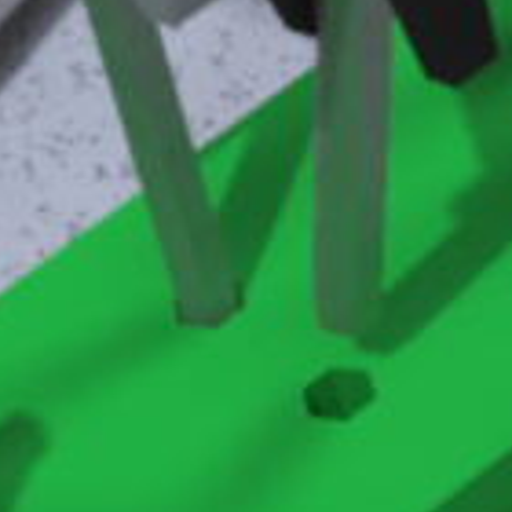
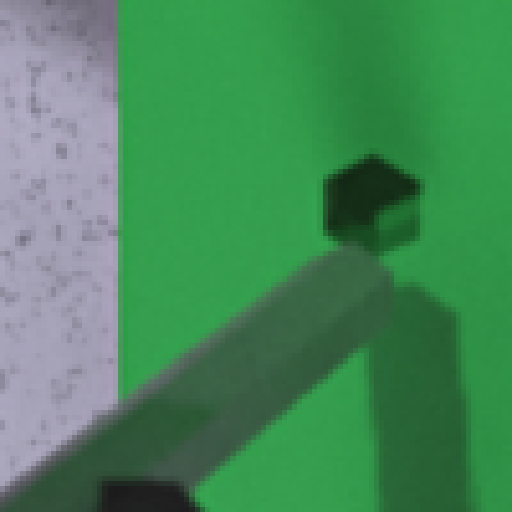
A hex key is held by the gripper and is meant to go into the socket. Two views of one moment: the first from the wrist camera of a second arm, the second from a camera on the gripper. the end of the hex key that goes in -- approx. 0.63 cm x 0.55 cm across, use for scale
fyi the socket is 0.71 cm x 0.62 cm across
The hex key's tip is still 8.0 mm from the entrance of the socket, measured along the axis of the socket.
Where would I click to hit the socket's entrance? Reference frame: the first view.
(339, 393)
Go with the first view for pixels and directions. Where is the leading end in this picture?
(346, 312)
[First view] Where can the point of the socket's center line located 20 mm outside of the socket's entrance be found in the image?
(294, 232)
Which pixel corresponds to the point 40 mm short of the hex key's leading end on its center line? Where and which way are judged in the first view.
(355, 16)
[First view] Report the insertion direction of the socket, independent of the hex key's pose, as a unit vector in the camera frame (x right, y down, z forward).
[0.27, 0.72, 0.65]
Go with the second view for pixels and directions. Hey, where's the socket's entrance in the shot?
(371, 208)
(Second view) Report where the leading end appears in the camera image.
(353, 289)
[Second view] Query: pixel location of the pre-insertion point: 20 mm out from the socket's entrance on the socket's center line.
(330, 303)
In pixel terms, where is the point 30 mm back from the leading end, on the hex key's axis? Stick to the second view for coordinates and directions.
(130, 465)
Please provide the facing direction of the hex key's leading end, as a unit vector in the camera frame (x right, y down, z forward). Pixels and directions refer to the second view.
[0.48, -0.39, 0.79]
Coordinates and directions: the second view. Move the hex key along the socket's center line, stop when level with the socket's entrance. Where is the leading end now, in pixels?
(369, 251)
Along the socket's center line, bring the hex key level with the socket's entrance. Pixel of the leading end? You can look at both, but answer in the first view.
(363, 375)
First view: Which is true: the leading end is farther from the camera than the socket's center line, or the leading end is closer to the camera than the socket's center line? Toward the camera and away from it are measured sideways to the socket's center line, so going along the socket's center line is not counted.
Farther
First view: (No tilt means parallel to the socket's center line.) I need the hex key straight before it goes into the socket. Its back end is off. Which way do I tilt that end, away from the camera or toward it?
Away from the camera.
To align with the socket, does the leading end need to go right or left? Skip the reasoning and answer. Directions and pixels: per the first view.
Left
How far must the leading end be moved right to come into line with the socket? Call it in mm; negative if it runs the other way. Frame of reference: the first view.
-2.5
